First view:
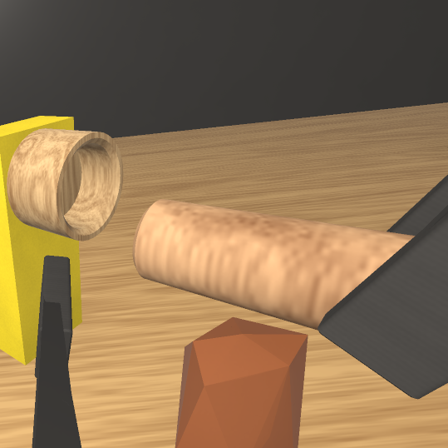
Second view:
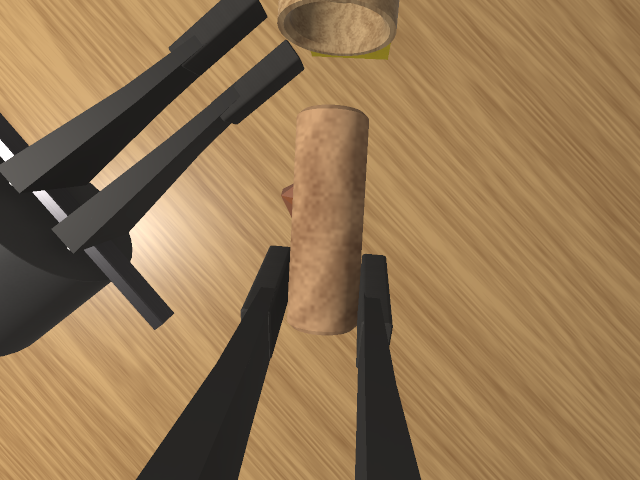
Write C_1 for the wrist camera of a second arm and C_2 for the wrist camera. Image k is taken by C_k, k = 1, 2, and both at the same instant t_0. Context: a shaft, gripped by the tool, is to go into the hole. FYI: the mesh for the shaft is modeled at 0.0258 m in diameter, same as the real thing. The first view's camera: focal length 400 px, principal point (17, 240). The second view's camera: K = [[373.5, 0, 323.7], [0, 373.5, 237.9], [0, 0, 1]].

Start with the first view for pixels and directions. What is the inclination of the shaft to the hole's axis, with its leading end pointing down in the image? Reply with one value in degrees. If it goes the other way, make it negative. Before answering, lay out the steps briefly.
Leading end at (150, 238)
50 mm back along its center line: (348, 282)
If it were straight, that would be at (346, 288)
The difference has a component of 6.9 px up in the image
At about 4.29 px/mm, that's 6.9 / 4.29 = 1.6 mm
Its rear end leans asin(1.6 / 50) = 2° that way, so its leading end points down in the image
Final answer: 2
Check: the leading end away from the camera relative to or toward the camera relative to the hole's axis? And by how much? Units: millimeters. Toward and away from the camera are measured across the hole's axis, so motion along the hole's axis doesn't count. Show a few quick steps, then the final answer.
The first view: leading end at (150, 238), hole at (92, 188)
The second view: leading end at (333, 114), hole at (336, 31)
Let g be the gap along the axis, d the offset away from the first view's camera, and s the offset downward in the first view
s ≈ 12.0 mm
In the first view it looks 21.2 mm out along the axis: 0.82 g + 0.57 d - 0.03 s = 21.2
In the second view it looks 1.2 mm across the axis (right is positive): 0.94 d - 0.33 s = 1.2
Solving: g = 22.5 mm, d = 5.5 mm
Final answer: 5.5 mm away
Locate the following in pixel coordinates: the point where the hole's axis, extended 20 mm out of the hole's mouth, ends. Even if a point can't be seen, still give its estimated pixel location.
(145, 197)
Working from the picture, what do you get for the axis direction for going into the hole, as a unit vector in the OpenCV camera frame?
[-0.69, -0.24, 0.69]
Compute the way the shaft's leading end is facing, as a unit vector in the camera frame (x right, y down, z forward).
[-0.71, -0.21, 0.68]
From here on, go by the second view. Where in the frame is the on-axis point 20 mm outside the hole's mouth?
(331, 95)
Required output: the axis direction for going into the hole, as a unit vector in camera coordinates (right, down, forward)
[0.08, -0.99, -0.07]
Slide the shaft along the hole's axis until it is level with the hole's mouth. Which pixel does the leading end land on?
(338, 49)
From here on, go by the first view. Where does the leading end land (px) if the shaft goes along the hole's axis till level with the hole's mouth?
(93, 223)
